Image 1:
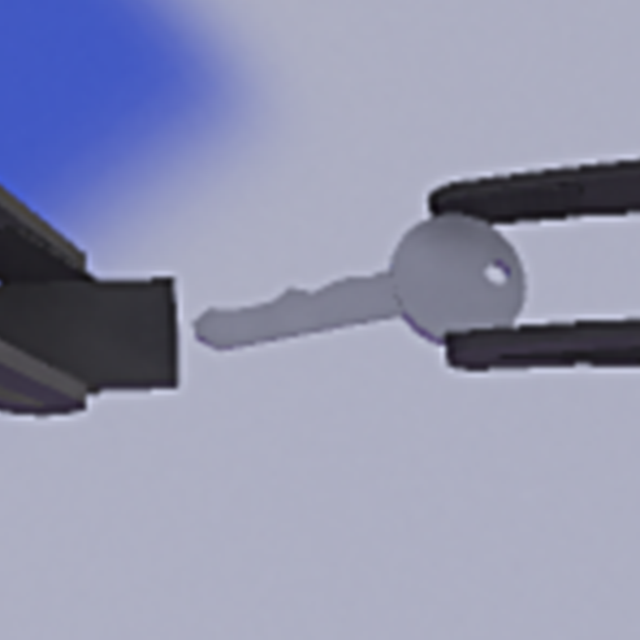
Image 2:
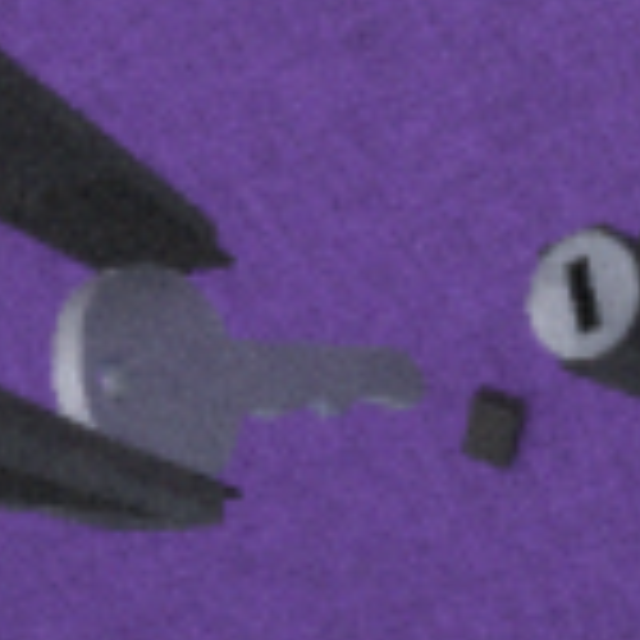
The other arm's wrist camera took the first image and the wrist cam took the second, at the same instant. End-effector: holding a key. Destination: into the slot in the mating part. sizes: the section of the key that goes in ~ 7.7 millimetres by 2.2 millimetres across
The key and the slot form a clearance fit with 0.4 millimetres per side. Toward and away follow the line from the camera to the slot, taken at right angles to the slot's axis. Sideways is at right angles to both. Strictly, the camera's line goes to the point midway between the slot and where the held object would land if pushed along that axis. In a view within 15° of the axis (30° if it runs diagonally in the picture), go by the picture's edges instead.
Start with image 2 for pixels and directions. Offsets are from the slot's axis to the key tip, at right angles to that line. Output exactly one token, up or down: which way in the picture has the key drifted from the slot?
down
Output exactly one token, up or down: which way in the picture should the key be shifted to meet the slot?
up
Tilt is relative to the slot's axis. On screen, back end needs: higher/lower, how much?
Higher, 8°
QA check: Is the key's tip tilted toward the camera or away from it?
The tip is tilted 6° away from the camera.
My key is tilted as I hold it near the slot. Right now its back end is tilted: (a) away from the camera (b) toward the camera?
b
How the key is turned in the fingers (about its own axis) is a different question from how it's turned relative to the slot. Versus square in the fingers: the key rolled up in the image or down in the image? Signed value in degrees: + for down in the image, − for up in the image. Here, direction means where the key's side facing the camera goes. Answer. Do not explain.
0
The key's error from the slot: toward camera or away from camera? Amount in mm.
Away from camera, 14 mm.
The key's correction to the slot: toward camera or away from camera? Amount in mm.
Toward camera, 14 mm.
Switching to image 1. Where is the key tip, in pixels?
(194, 330)
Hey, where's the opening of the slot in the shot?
(176, 334)
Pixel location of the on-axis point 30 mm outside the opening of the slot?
(393, 330)
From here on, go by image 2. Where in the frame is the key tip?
(416, 385)
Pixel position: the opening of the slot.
(583, 295)
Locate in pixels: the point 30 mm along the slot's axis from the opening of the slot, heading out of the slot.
(410, 223)
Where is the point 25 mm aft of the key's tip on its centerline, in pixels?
(271, 381)
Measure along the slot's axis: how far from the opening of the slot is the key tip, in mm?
4 mm
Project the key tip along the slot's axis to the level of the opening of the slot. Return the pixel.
(436, 391)
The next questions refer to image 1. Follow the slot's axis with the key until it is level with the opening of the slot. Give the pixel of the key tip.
(170, 331)
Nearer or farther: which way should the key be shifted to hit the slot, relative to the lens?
Nearer
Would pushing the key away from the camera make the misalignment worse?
Yes
